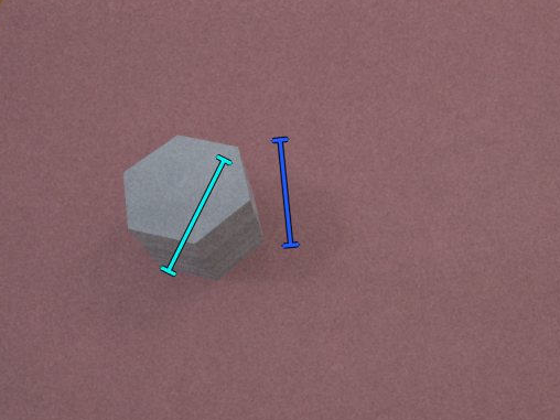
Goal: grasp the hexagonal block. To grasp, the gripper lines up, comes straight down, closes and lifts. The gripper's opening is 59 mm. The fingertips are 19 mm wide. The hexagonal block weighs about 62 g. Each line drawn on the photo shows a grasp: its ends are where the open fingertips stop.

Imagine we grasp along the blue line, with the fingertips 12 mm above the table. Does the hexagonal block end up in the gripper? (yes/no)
no
